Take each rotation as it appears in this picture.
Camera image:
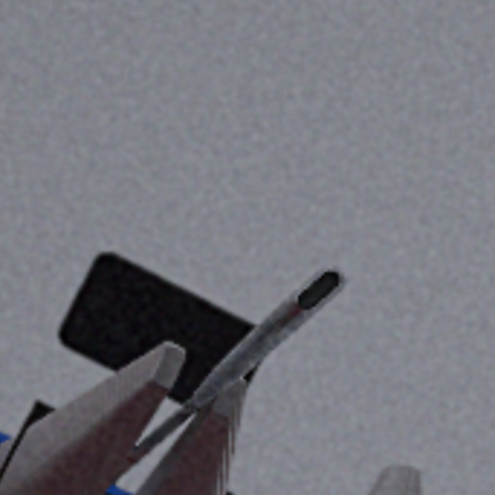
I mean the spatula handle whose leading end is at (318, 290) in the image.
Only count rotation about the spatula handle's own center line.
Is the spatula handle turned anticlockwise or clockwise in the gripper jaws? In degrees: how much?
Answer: 23 degrees clockwise
